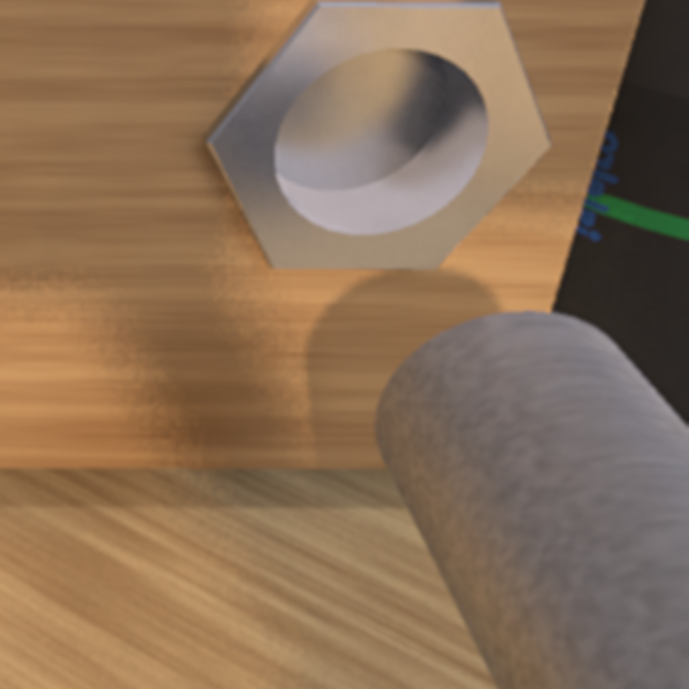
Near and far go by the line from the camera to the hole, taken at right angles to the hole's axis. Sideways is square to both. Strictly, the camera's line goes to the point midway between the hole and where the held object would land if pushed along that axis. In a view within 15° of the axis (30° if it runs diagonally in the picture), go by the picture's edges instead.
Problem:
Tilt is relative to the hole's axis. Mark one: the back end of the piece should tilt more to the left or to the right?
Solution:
right
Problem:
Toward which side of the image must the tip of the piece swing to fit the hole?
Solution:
Left
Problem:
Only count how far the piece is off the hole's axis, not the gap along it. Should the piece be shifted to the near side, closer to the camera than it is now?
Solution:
Yes
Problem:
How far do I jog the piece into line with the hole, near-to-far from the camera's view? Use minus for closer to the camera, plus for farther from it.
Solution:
-14.0 mm
